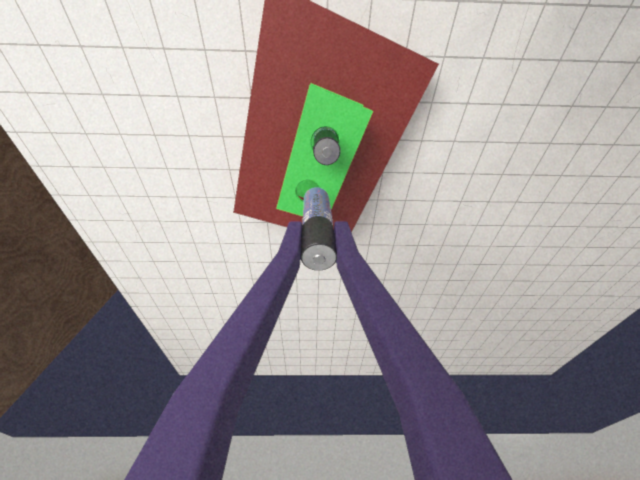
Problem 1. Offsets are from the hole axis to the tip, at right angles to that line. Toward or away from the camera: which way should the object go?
Away from the camera
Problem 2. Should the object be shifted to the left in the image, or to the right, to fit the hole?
It should be shifted to the left.
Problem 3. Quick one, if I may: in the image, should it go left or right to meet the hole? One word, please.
left
